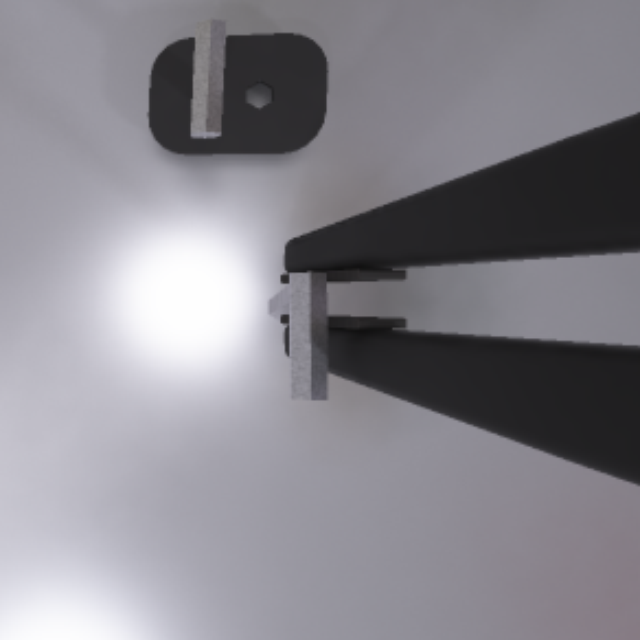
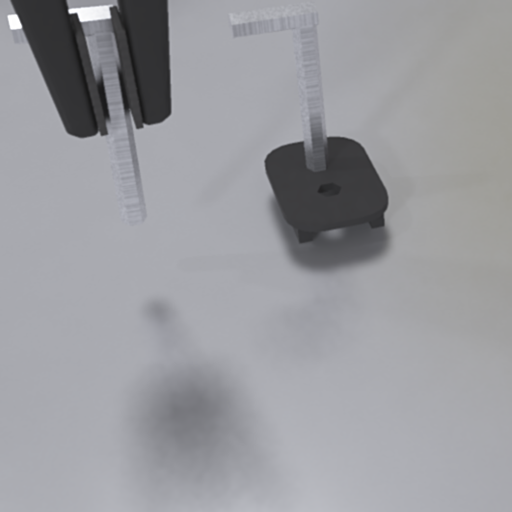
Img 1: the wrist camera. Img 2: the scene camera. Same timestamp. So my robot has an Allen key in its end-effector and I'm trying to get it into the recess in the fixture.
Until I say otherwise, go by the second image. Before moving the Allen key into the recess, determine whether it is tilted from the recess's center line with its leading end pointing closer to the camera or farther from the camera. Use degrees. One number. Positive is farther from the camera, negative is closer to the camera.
-2
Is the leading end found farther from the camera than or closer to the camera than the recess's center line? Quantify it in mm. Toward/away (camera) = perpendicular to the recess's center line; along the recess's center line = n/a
9.3 mm closer
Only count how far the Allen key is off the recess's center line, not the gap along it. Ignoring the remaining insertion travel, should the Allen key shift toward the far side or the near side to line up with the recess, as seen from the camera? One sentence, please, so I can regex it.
It should shift toward the far side.
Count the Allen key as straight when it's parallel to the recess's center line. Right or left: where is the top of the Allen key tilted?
right
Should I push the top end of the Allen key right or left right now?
Left
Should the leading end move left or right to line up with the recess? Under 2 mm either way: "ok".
right
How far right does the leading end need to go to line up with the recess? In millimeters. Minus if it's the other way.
40.8
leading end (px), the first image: (281, 307)
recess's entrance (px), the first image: (259, 94)
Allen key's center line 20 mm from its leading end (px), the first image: (291, 301)
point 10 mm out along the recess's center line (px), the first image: (264, 81)
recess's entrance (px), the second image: (329, 189)
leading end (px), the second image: (134, 219)
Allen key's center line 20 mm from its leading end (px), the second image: (119, 132)
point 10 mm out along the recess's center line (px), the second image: (325, 150)
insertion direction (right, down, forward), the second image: [-0.01, 0.73, 0.68]
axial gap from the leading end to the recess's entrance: 5.6 mm
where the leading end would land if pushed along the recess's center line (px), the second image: (139, 241)
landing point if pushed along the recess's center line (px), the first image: (277, 307)
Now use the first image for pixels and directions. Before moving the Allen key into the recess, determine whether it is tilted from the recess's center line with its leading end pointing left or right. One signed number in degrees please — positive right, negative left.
1
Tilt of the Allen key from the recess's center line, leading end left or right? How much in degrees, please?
1° right
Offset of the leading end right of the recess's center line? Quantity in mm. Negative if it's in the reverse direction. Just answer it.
3.3
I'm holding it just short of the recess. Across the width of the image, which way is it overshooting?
To the right.
